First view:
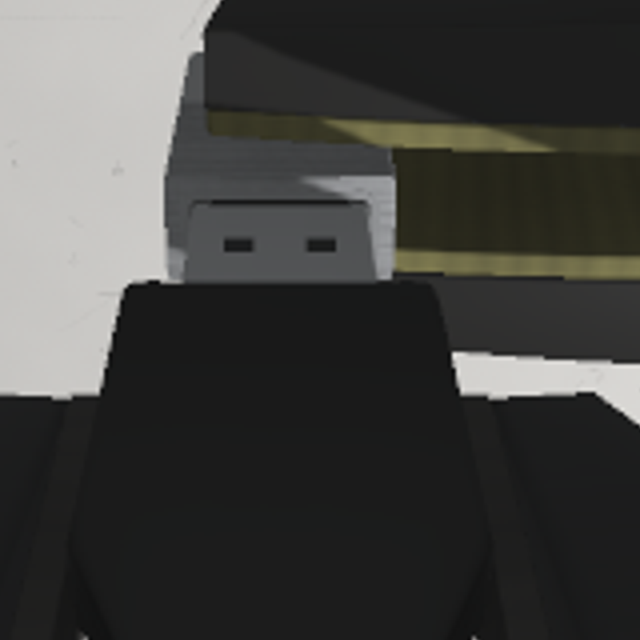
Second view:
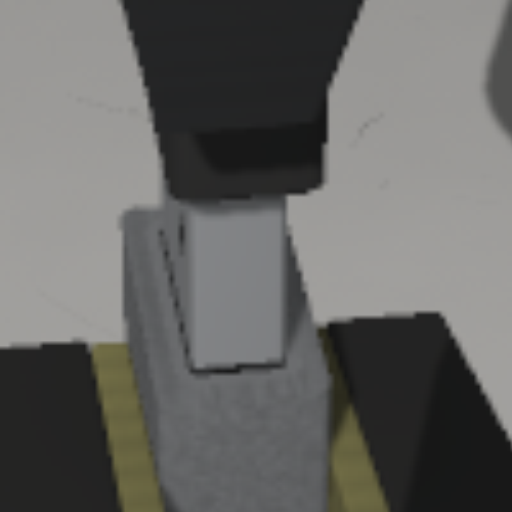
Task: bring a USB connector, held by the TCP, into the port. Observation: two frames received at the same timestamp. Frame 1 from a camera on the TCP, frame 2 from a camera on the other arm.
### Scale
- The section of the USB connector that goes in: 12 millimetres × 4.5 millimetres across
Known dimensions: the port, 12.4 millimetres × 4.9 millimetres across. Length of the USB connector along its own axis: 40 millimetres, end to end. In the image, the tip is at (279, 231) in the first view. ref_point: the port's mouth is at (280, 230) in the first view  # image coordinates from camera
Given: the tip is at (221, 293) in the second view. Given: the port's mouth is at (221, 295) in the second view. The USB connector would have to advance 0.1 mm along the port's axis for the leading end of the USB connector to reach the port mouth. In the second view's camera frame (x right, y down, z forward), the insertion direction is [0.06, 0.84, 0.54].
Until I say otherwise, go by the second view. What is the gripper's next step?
It's lined up and straight, so slide it straight in.

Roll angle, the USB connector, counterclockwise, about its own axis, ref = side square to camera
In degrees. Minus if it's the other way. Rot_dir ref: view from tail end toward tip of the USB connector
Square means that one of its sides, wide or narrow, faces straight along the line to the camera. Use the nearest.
8
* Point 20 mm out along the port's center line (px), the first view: (280, 407)
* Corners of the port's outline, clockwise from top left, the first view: (189, 199), (370, 199), (368, 259), (191, 259)
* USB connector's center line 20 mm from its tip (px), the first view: (279, 409)
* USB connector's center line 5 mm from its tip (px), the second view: (221, 212)
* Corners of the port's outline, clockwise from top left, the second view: (158, 227), (251, 219), (289, 369), (189, 377)
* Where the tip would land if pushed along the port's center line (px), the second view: (221, 295)
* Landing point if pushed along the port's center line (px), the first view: (279, 230)
